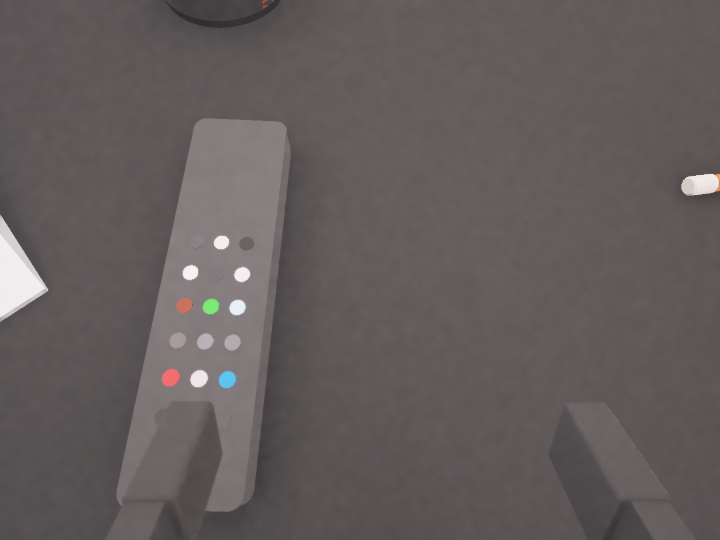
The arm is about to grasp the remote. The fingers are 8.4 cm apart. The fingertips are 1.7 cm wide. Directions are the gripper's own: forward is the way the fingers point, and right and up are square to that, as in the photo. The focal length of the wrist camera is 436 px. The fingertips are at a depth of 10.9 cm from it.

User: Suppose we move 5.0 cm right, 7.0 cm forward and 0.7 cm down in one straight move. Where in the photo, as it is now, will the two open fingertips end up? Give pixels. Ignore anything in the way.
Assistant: (394, 302) and (602, 303)

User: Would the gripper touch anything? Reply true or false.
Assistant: false
